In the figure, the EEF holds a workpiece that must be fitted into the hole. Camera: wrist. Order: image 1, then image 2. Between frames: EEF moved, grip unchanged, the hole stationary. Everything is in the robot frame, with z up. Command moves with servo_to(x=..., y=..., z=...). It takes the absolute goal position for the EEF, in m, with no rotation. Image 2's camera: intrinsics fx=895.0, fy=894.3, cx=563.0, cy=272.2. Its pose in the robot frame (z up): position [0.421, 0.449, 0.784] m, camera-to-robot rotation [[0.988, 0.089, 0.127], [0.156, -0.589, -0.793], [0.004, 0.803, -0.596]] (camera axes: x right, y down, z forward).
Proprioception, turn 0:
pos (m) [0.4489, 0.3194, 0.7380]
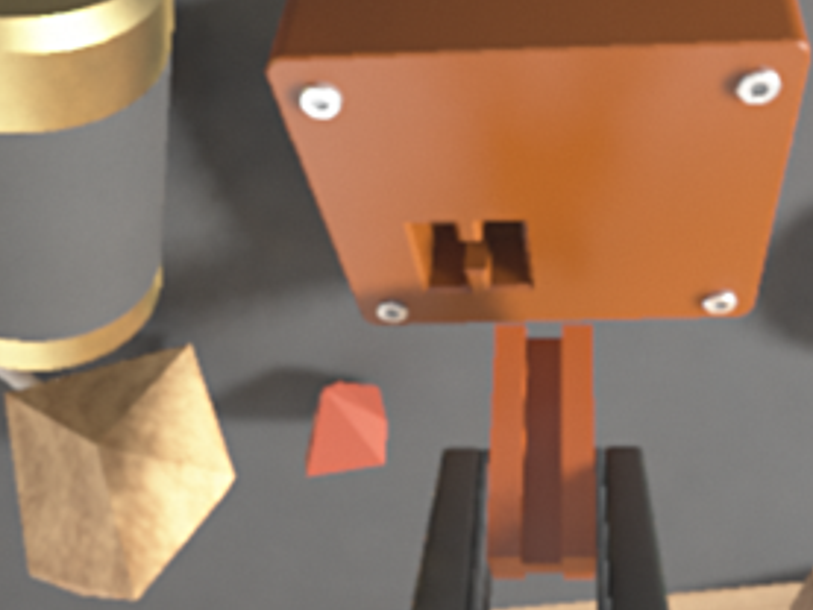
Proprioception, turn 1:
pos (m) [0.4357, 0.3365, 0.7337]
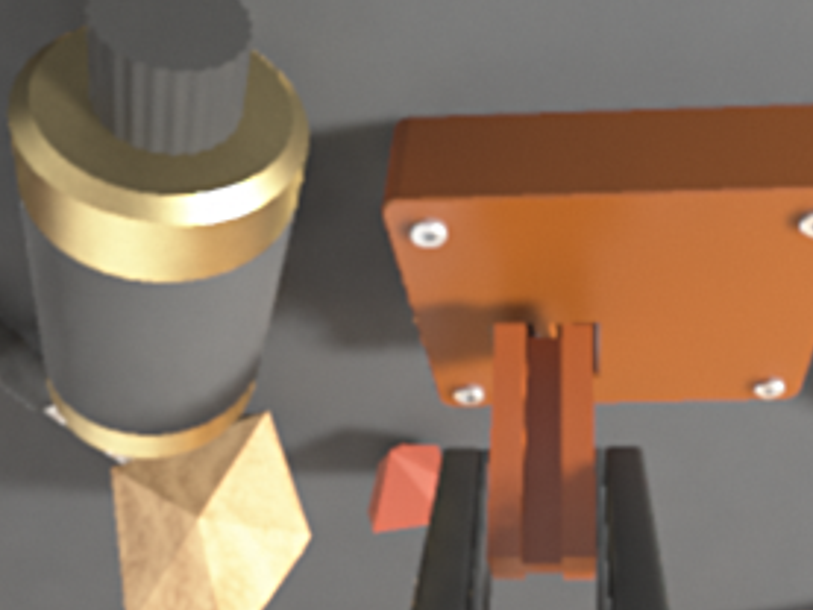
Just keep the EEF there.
servo_to(x=0.4357, y=0.3365, z=0.7337)

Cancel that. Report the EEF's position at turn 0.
[0.4489, 0.3194, 0.7380]

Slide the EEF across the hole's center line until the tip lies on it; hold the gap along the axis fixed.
servo_to(x=0.4373, y=0.3272, z=0.7337)
